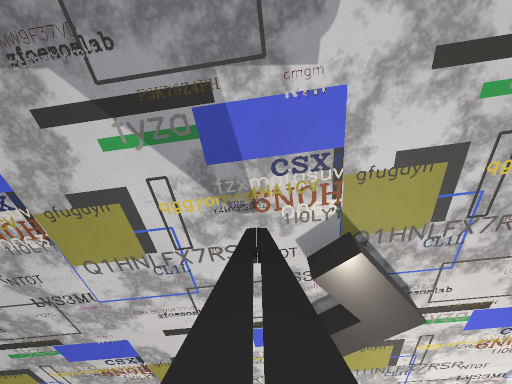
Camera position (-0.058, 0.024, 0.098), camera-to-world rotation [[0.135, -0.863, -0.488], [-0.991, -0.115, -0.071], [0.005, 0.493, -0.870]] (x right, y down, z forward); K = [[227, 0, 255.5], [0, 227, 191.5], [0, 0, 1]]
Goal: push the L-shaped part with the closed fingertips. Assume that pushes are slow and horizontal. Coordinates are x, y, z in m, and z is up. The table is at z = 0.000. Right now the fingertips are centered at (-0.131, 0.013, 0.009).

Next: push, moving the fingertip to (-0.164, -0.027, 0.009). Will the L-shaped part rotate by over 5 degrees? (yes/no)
no

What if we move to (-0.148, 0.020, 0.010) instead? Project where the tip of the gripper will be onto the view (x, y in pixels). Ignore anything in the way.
(238, 257)
